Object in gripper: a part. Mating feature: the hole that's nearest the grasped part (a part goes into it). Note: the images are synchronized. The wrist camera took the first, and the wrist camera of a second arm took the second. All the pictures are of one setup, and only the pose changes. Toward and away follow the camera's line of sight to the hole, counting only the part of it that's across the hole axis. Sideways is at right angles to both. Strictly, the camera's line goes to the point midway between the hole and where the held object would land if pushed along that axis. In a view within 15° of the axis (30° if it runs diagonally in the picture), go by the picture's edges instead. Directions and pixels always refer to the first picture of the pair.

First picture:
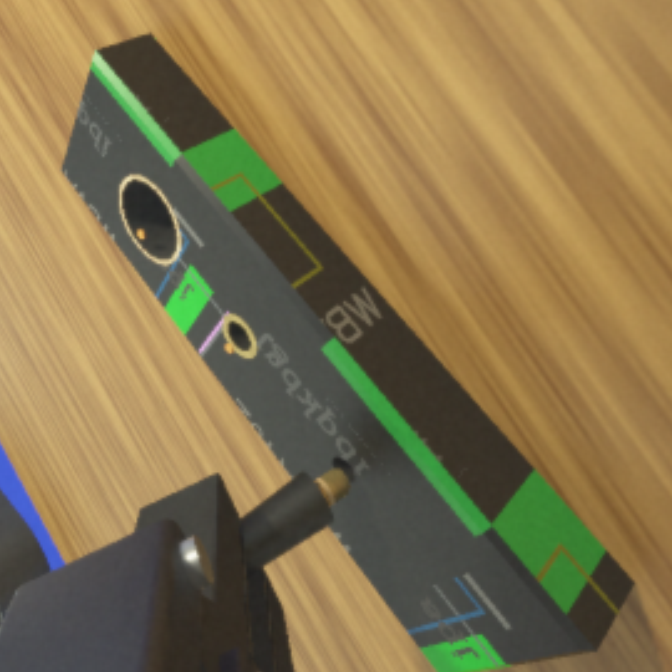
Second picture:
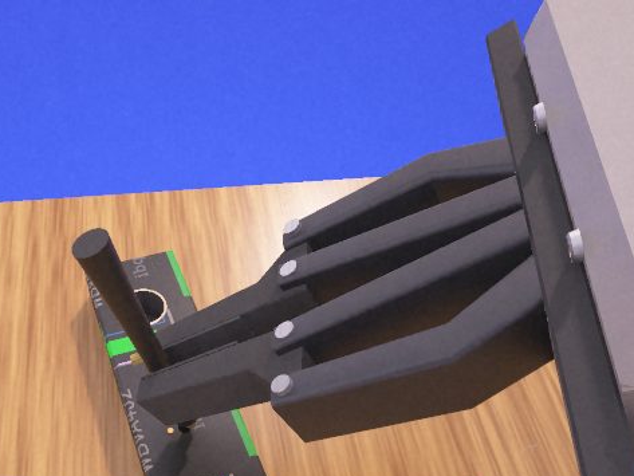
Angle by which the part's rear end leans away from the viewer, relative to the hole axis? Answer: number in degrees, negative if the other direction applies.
16
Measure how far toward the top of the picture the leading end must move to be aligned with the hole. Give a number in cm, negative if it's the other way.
0.11

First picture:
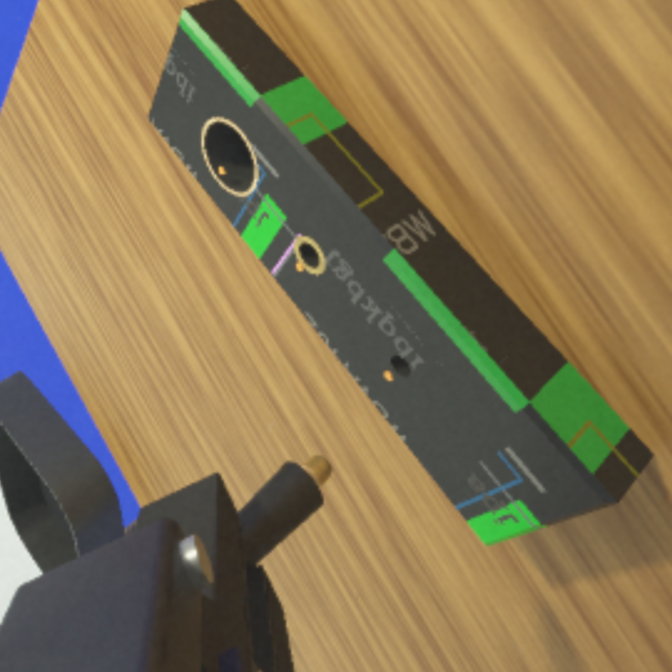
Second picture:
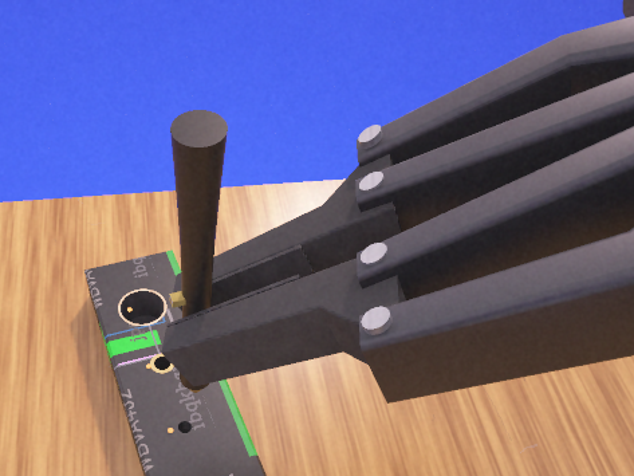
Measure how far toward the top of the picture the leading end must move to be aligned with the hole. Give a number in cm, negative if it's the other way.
0.44

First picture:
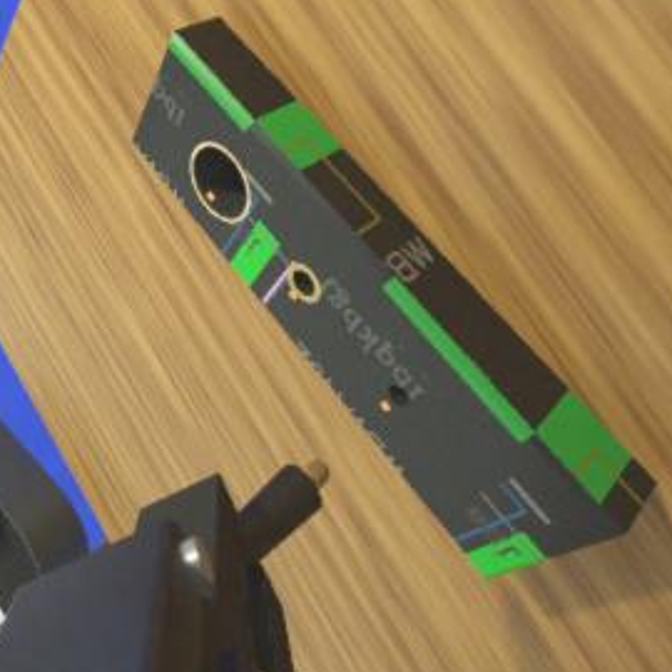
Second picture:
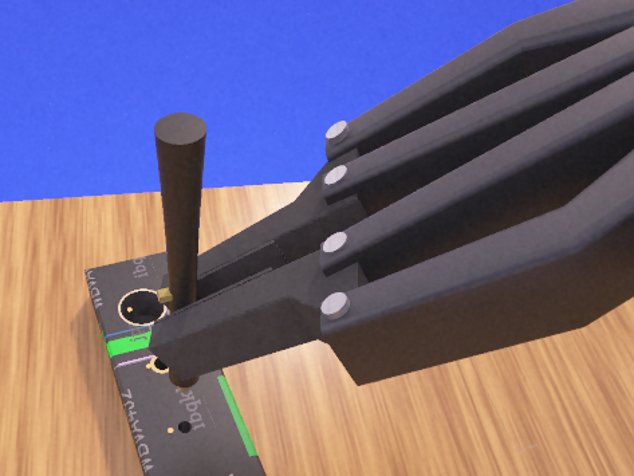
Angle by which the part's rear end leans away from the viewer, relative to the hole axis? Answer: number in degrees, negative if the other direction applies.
0
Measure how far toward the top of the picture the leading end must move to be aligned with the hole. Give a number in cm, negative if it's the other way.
0.00
